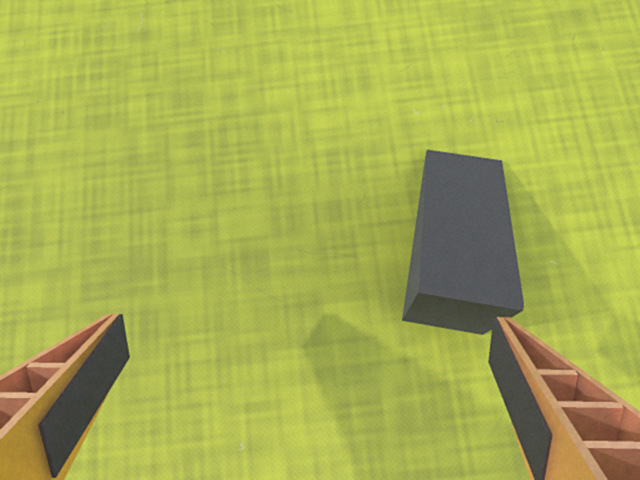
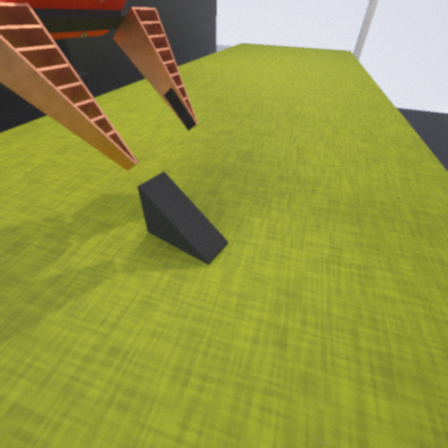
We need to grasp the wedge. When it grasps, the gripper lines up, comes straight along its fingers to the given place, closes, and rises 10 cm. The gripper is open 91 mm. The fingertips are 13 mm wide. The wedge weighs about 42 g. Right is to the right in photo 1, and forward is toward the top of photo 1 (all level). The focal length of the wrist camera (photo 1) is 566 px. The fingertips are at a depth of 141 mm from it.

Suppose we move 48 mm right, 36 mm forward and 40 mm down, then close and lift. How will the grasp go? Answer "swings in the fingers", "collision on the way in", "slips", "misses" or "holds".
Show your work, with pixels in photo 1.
Open fingertips: (321, 244) and (598, 245)
Their height above the table: 17 mm
Way in: clear.
The fingers overlap it by 40 mm from their tips.
Width at the pads: 32 mm
Once gripped, the pads press on it head-on.
Weight: about 42 g
Center of mass: (458, 251)
The pads can hold that.
Answer: holds
